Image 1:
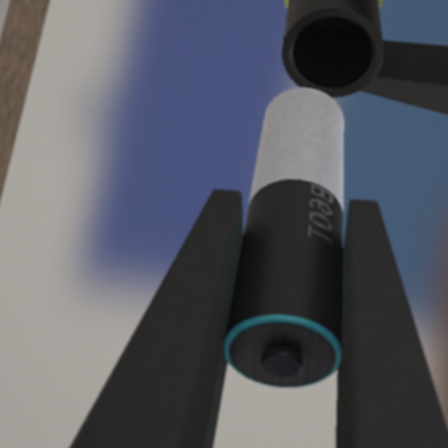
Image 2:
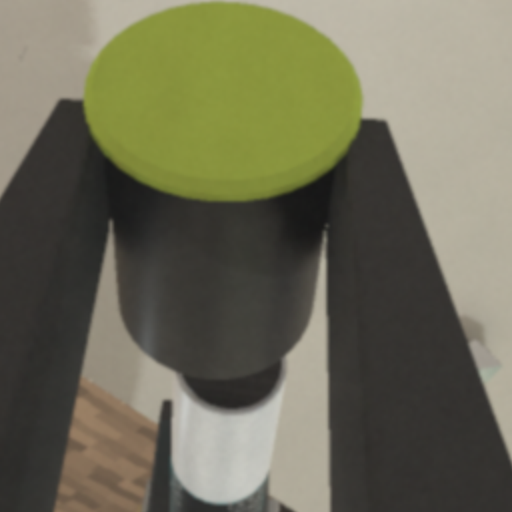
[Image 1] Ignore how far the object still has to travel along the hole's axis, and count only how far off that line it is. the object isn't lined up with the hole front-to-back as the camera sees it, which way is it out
back, away from the camera
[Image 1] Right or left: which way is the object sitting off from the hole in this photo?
left
